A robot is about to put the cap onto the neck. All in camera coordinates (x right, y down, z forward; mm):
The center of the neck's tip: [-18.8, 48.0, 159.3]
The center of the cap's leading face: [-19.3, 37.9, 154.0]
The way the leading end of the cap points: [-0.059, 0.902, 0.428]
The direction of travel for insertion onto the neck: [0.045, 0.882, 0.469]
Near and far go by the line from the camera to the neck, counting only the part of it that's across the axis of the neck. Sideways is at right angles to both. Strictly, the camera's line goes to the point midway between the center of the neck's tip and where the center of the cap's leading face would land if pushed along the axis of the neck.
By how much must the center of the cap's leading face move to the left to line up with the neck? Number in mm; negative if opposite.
0.0
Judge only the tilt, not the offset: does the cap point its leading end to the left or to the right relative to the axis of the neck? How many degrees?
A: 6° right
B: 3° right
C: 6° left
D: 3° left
C
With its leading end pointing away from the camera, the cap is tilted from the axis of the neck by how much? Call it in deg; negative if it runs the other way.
-1
